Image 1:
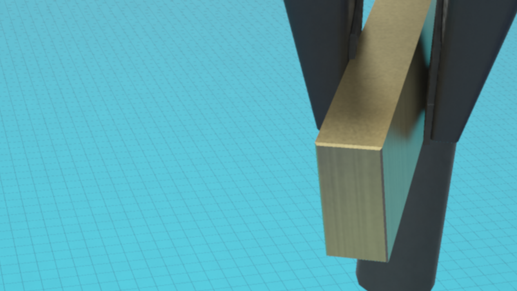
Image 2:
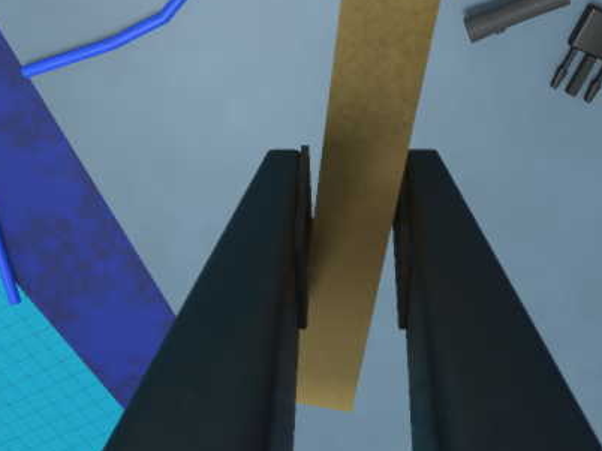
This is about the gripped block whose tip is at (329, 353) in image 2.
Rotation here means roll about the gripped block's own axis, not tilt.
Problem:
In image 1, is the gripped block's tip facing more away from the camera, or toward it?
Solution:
toward
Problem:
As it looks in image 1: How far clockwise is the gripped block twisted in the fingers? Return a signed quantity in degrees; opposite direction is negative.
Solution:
-6.4
